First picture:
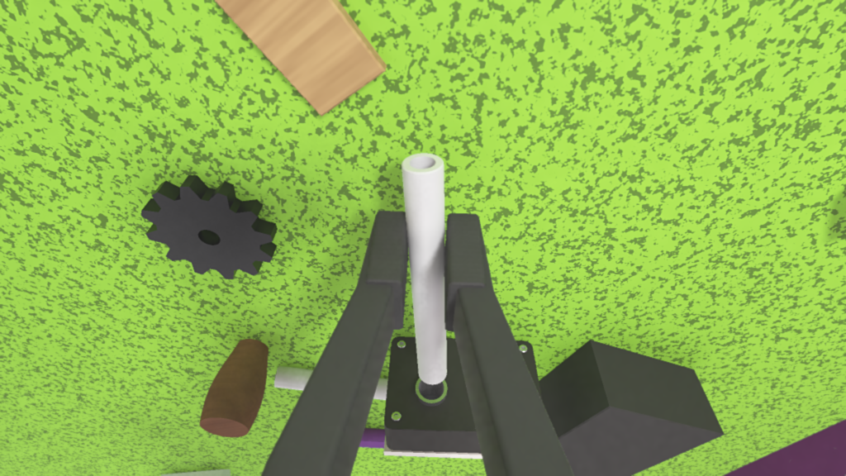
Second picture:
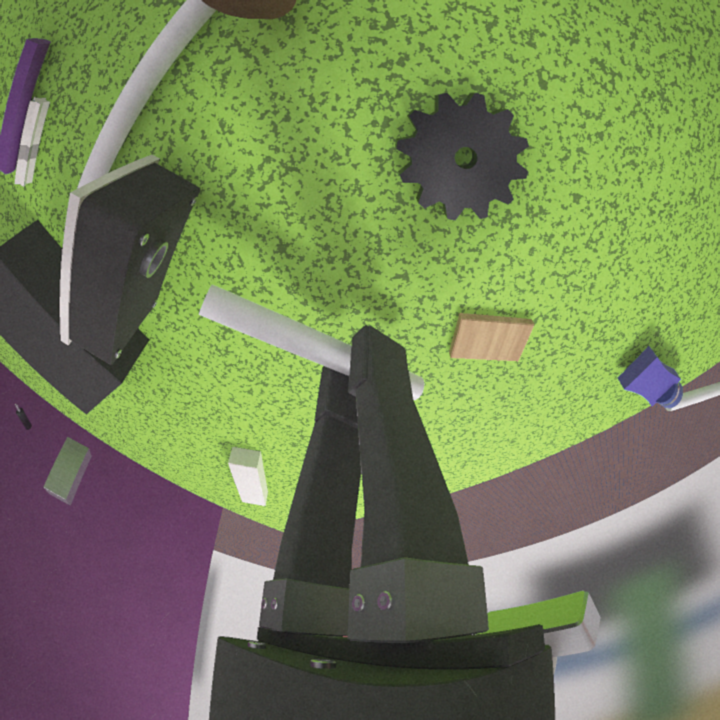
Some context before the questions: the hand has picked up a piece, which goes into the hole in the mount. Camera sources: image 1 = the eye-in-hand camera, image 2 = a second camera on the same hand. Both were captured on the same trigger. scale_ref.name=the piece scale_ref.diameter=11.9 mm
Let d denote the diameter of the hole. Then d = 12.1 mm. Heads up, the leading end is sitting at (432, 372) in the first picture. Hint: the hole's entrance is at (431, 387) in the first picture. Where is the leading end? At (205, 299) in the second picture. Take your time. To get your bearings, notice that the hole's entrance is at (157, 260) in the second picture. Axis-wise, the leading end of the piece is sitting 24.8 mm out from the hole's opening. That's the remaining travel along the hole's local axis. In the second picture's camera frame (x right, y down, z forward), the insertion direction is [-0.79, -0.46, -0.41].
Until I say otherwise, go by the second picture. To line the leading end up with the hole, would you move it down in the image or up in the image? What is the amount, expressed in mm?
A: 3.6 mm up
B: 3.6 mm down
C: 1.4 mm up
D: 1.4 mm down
A
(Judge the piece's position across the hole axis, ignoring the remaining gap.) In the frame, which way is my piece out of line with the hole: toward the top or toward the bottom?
bottom
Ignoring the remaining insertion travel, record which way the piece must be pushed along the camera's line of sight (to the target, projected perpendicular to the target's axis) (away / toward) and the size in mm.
Away, 4.4 mm
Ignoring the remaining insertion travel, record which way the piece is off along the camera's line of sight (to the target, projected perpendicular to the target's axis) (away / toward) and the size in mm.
Toward, 4.4 mm
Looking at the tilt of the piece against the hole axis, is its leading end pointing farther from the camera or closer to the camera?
Closer
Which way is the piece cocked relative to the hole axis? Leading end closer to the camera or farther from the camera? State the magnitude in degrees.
Closer, 2°
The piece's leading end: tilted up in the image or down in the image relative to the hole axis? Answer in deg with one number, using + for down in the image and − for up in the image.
6
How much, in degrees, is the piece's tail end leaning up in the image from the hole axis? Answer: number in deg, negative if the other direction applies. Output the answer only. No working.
6
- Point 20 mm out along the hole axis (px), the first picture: (432, 365)
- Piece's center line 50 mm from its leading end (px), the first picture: (428, 287)
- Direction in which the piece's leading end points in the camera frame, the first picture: [0.04, 0.79, 0.62]
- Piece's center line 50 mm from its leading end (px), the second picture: (324, 349)
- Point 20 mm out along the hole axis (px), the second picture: (200, 285)
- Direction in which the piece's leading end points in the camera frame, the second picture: [-0.83, -0.35, -0.44]
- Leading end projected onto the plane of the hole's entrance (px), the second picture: (149, 267)
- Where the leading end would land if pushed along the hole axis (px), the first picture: (430, 399)
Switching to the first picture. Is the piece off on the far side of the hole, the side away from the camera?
No
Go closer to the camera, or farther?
Farther.
